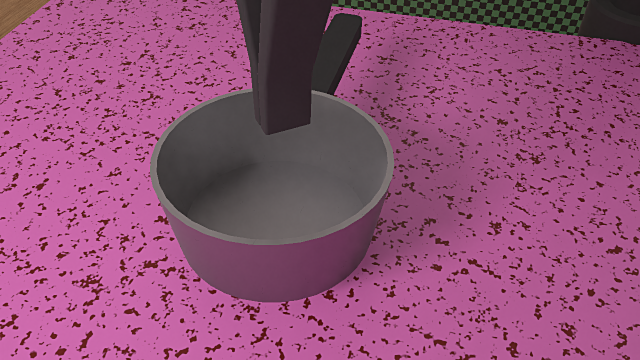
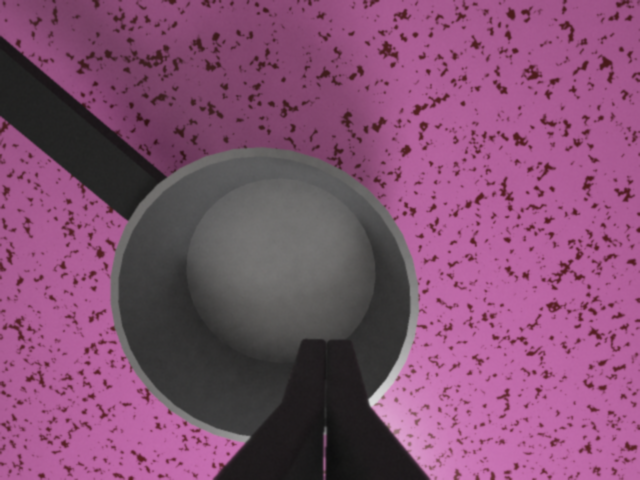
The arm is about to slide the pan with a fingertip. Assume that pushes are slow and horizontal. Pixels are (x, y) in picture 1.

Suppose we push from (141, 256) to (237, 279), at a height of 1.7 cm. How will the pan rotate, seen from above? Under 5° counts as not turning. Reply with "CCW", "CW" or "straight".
CCW
